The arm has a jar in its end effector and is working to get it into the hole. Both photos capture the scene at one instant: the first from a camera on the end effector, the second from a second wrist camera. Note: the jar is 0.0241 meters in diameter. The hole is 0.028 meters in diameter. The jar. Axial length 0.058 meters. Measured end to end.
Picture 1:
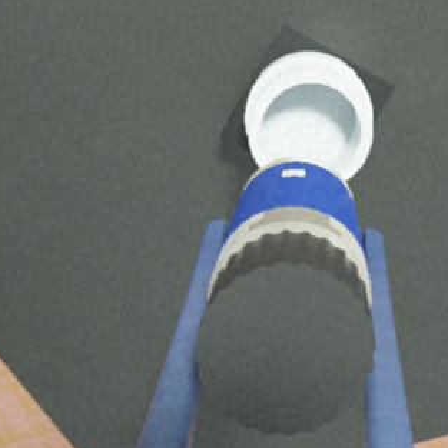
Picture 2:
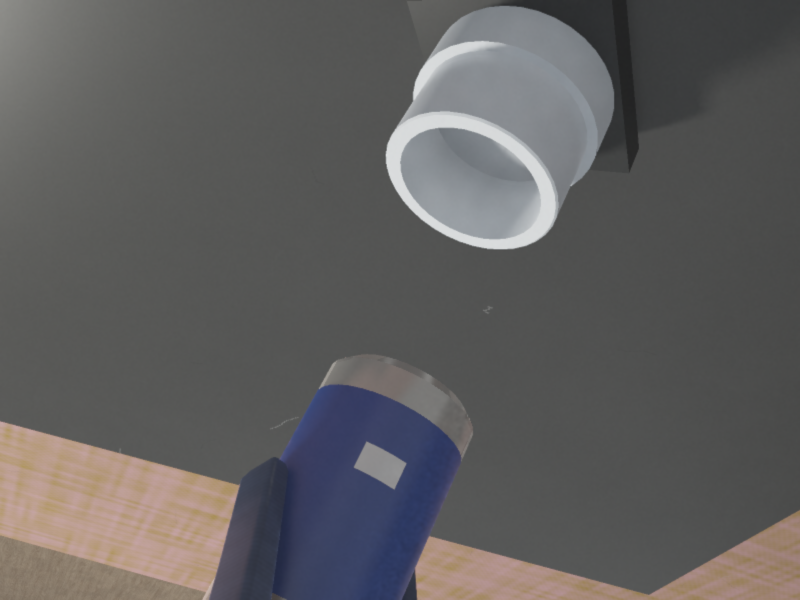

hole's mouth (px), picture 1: (310, 132)
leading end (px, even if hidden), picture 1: (296, 209)
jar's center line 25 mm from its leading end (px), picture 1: (293, 254)
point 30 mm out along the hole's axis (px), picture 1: (314, 162)
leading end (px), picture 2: (405, 392)
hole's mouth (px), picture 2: (468, 186)
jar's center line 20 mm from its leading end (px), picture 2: (348, 508)
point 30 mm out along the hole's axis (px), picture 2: (402, 309)
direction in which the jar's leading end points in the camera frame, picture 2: [0.41, -0.78, 0.47]
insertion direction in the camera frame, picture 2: [0.41, -0.75, 0.51]
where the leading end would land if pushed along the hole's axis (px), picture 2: (505, 193)
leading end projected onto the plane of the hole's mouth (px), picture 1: (295, 153)
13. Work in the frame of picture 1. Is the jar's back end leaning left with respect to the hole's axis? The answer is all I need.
yes
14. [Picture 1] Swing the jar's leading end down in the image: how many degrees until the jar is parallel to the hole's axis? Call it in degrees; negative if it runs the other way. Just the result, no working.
-2
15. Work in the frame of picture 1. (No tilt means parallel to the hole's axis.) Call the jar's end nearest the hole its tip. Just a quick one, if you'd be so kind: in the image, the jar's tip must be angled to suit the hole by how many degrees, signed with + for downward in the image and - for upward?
-2°
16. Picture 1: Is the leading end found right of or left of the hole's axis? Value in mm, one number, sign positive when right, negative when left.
-4.3
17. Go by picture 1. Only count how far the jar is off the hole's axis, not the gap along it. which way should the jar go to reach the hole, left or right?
right
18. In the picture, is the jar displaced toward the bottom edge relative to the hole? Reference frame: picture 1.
Yes
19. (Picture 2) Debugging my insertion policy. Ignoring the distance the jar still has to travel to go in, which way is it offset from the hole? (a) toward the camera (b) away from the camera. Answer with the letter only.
a
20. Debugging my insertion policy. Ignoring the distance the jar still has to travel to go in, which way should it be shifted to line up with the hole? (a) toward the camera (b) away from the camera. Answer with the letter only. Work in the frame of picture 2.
b
